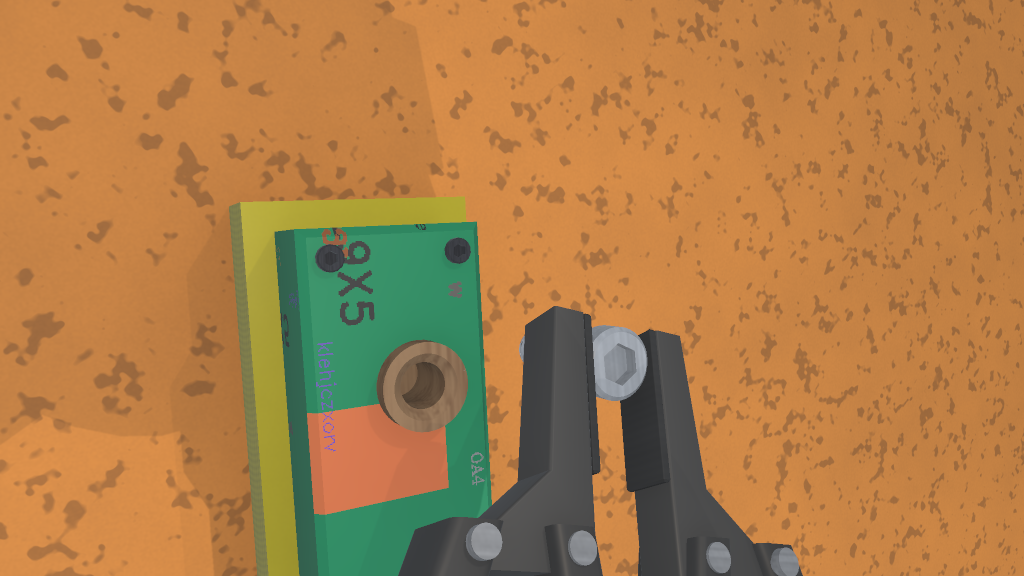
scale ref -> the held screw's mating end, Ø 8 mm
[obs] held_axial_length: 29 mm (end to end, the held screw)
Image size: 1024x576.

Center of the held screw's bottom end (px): (535, 348)
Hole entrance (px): (426, 387)
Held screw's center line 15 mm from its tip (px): (575, 356)
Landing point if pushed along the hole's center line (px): (532, 347)
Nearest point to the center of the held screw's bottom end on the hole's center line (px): (429, 388)
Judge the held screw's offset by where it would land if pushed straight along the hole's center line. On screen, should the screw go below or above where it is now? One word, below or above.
below
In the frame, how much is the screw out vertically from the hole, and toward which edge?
13.2 mm, toward the top edge
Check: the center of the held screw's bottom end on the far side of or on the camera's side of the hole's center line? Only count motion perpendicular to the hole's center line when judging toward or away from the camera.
Far side
